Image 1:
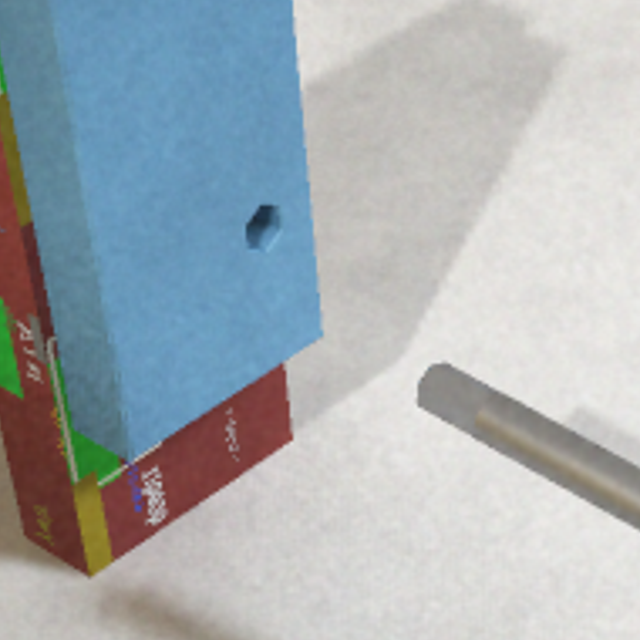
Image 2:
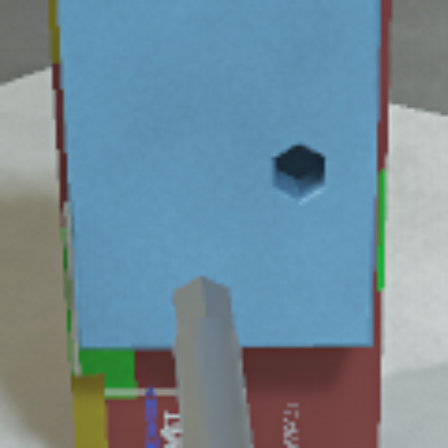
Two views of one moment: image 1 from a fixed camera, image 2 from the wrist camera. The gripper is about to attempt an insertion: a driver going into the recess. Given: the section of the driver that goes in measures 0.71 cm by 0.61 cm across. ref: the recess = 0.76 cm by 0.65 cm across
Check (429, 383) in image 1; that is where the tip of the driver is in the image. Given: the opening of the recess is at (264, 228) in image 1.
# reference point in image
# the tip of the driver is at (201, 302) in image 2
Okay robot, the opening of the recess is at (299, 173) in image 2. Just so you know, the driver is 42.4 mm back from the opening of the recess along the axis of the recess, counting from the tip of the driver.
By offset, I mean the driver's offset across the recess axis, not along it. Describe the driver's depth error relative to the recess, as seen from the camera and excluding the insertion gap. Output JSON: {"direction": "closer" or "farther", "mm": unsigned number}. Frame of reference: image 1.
{"direction": "closer", "mm": 8.6}
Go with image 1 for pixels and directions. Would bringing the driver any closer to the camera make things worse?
Yes
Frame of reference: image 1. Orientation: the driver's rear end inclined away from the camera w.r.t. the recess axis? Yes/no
yes
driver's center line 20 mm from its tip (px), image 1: (551, 450)
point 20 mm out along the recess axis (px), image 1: (367, 279)
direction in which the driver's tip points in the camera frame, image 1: [-0.81, -0.48, 0.33]
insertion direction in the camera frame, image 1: [-0.78, -0.45, 0.43]
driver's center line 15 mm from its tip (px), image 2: (209, 369)
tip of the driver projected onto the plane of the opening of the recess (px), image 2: (204, 174)
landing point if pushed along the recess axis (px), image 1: (202, 266)
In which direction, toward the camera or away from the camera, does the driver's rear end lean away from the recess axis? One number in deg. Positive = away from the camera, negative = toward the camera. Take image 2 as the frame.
6
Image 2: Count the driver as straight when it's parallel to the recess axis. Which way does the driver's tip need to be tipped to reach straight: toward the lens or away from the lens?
Away from the lens, by 6°.
